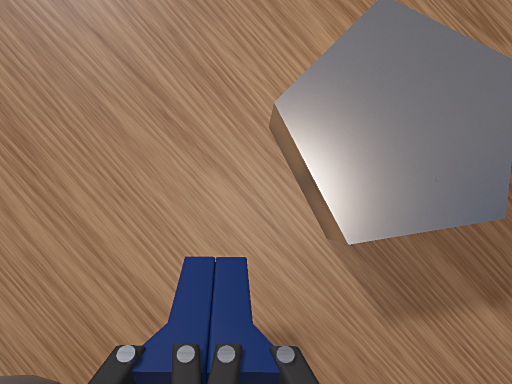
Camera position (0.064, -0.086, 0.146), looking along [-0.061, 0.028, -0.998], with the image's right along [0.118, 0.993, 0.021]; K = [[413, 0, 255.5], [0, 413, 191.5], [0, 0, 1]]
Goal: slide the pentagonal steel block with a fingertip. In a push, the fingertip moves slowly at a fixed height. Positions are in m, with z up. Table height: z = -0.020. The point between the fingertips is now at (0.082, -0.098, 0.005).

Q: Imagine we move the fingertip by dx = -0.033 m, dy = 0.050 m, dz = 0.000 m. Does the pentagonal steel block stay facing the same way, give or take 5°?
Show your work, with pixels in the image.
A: The push goes from (216, 275) to (352, 163).
In the image, it goes mostly right.
The center of mass is at (388, 134). Projected to the push's height, it's at (395, 130).
The push's line passes through the center of mass.
Pushing right, through the center of mass, slides it with almost no turn.
Answer: Yes.
